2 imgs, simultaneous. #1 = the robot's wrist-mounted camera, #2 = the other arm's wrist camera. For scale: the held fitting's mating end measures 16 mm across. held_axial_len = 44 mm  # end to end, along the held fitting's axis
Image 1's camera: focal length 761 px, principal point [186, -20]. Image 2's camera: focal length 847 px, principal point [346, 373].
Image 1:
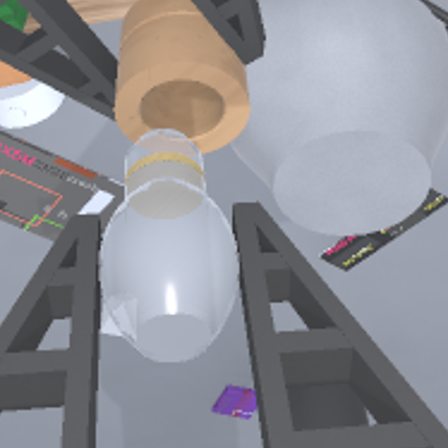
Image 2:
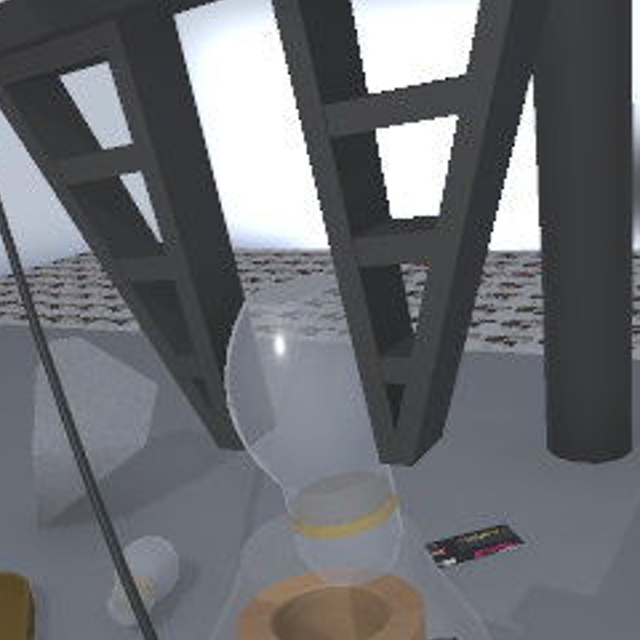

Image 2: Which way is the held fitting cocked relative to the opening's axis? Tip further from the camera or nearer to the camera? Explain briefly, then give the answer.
If it were straight, the held fitting would be seen about 62° from end-on
It's seen about 59° from end-on
Its rear end leans 62 - 59 = 3° nearer to the camera, so its tip points further from the camera
Answer: Further
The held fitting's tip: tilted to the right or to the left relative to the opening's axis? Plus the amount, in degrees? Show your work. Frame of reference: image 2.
Tip at [357, 563]
30 mm back along its center line: [313, 382]
If it were straight, that would be at [335, 374]
The difference has a component of 23.6 px to the left
At about 7.04 px/mm, that's 23.6 / 7.04 = 3.4 mm
Its rear end leans asin(3.4 / 30) = 7° that way, so its tip points to the right
Answer: Right, 7°
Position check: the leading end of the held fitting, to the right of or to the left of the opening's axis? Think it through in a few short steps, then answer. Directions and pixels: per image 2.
Tip at [357, 563], opening at [330, 614]
Gap along the axis ≈ 8.3 mm
Pushed straight in, it lands at [362, 611]
Its miss has a component of 32.3 px to the right
Scale that way ≈ 6.45 px/mm
Offset = 32.3 / 6.45 = 5.0 mm
Answer: Right
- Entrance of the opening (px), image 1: [182, 111]
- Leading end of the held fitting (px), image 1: [163, 150]
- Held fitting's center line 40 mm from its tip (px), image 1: [171, 318]
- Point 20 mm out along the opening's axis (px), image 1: [183, 186]
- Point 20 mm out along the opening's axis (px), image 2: [315, 495]
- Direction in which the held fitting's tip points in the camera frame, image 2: [0.21, 0.92, 0.33]
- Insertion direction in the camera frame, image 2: [0.11, 0.96, 0.27]
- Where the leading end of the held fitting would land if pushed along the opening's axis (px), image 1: [163, 121]
